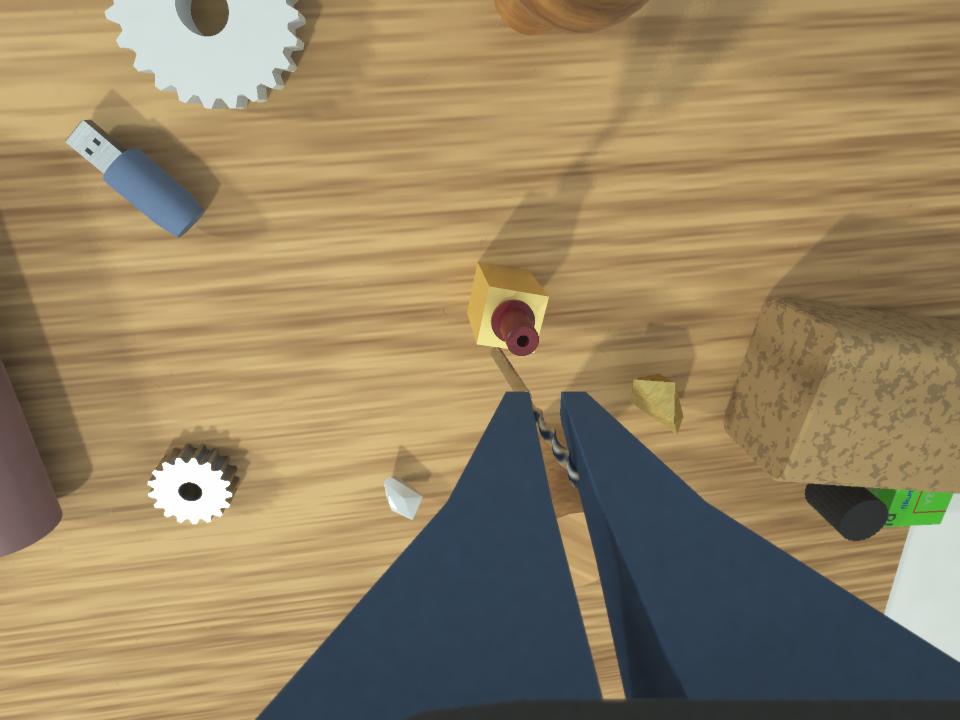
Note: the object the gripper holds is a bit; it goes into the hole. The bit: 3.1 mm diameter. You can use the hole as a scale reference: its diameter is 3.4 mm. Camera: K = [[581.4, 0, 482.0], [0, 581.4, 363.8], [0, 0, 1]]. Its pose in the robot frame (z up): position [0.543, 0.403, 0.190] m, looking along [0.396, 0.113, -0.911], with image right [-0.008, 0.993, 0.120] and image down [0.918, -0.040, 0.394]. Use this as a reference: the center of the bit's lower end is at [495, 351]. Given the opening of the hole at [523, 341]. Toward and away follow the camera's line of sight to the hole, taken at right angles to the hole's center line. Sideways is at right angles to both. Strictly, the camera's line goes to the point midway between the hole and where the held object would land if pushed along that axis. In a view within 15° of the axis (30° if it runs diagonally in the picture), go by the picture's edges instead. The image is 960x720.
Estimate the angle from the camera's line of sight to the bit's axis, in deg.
28°
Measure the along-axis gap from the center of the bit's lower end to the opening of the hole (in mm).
2 mm
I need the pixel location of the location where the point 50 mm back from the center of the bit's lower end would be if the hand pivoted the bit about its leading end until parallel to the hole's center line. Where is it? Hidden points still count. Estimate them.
[533, 453]
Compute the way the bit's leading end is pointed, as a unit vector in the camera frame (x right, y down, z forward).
[-0.24, -0.42, 0.88]
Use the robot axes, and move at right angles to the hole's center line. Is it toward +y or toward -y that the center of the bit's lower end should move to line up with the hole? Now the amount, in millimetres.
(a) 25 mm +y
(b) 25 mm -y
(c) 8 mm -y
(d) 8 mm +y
d
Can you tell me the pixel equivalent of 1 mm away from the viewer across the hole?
3.4
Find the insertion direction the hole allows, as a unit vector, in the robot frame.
[0.00, 0.00, -1.00]
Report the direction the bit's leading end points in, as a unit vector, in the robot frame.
[-0.03, -0.12, -0.99]
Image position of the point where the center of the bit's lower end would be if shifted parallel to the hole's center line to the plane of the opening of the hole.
[494, 348]
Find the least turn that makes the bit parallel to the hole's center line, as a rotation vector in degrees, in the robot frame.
[7, -2, 0]
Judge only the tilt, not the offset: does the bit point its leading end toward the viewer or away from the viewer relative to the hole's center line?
Toward
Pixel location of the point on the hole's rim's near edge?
[520, 335]
